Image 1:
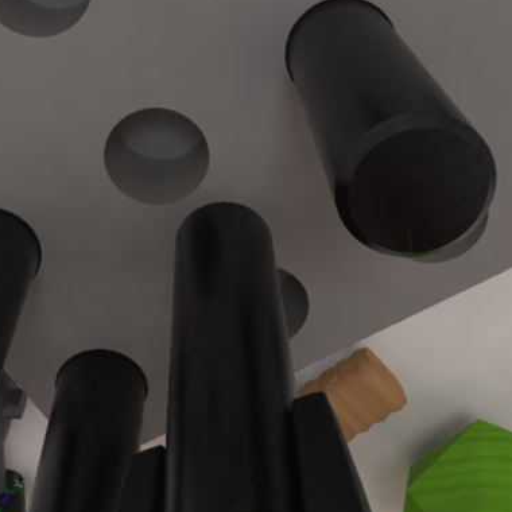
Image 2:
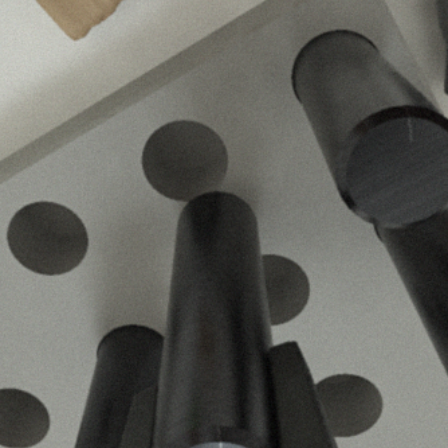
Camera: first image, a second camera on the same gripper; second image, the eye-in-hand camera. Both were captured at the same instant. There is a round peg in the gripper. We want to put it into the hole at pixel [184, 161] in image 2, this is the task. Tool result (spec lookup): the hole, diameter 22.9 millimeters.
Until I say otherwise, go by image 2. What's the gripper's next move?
Shift the round peg 9 mm to the left and 18 mm toward the viewer. Then guide it straight in.
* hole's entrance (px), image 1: [259, 307]
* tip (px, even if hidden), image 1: [223, 241]
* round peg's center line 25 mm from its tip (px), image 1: [227, 303]
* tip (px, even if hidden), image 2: [217, 226]
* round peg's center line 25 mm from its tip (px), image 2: [217, 272]
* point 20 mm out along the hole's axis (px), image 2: [181, 191]
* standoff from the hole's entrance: 1 mm
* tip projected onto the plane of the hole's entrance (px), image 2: [217, 224]
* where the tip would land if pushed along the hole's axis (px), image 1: [223, 239]

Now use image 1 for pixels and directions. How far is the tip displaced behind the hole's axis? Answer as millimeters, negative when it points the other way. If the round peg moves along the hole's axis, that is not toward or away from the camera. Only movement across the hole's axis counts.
-19

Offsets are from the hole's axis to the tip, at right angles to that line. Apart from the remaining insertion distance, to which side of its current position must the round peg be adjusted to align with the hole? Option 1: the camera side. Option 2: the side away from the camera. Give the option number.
2
